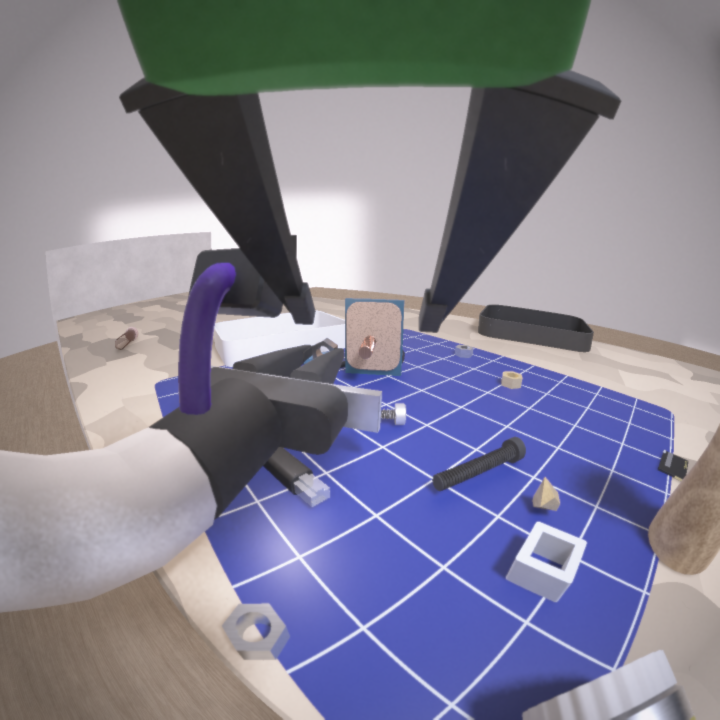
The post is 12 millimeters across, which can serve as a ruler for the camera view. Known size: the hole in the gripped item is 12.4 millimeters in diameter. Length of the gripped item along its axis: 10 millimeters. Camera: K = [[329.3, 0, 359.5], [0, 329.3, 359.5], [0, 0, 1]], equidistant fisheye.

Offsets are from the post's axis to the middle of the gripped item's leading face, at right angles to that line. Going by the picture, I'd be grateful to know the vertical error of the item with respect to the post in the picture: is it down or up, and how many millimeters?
Up, 2 mm

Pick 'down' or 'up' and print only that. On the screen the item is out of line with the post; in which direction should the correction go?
down

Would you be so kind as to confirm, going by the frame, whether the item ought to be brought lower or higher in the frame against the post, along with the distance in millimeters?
Lower, 2 mm

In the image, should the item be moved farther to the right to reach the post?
Yes

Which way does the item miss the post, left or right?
left
